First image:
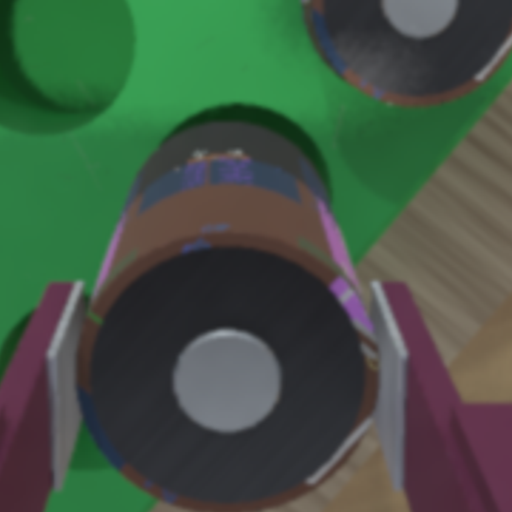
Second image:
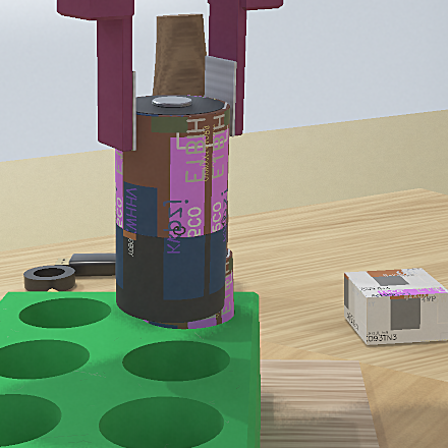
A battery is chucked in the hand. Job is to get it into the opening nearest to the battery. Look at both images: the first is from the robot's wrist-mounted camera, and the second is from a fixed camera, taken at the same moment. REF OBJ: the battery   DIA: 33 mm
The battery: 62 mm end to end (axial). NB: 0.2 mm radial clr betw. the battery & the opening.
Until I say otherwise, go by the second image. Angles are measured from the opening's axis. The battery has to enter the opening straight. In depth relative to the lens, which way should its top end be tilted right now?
Away from the lens
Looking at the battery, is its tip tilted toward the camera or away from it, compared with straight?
away
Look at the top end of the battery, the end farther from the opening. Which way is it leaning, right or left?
Right
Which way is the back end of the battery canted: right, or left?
It's canted right.
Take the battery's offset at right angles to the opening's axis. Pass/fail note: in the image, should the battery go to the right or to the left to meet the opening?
To the right
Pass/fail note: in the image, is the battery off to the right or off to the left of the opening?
Off to the left
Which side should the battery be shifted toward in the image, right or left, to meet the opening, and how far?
Right, 1.1 mm
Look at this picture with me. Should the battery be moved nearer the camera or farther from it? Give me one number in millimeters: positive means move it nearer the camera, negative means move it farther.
-1.6 mm
